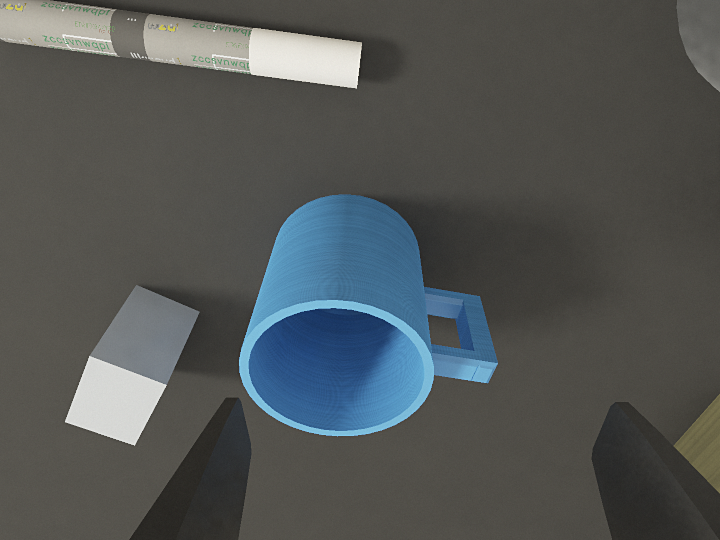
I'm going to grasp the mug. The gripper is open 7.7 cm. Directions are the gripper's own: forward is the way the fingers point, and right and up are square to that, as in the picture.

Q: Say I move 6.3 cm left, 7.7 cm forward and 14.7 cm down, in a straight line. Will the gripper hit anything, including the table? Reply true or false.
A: false

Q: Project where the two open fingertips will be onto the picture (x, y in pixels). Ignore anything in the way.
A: (199, 478) and (347, 481)
